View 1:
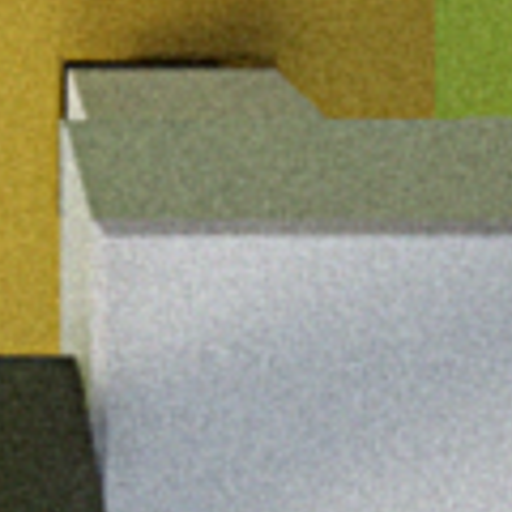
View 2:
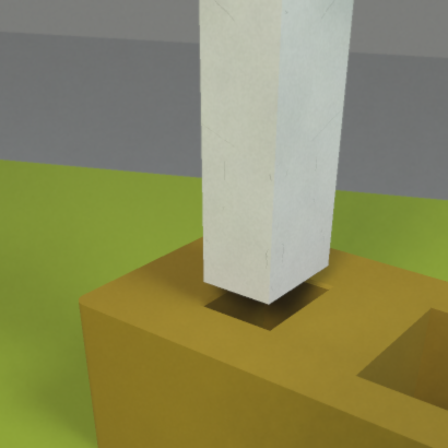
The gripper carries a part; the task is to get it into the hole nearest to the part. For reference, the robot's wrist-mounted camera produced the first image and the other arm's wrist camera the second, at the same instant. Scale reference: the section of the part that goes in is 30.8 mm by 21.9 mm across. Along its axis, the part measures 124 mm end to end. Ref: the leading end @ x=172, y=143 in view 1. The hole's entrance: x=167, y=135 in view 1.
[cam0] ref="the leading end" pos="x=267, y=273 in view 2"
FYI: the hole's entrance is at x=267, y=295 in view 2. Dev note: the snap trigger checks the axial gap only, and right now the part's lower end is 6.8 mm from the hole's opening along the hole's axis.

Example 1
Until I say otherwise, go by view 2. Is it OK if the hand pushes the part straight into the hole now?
Yes. It's lined up and straight, so slide it straight in.
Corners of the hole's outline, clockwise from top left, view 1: x=63, y=60, x=270, y=59, x=271, y=210, x=63, y=210
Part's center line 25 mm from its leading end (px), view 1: x=196, y=185
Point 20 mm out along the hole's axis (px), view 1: x=185, y=165
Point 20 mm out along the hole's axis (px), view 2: x=270, y=229
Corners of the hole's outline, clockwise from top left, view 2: x=202, y=303, x=265, y=266, x=329, y=286, x=269, y=328
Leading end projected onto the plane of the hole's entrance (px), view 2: x=266, y=295
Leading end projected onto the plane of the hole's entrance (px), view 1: x=166, y=134
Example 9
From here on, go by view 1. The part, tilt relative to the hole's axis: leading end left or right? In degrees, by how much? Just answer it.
0°
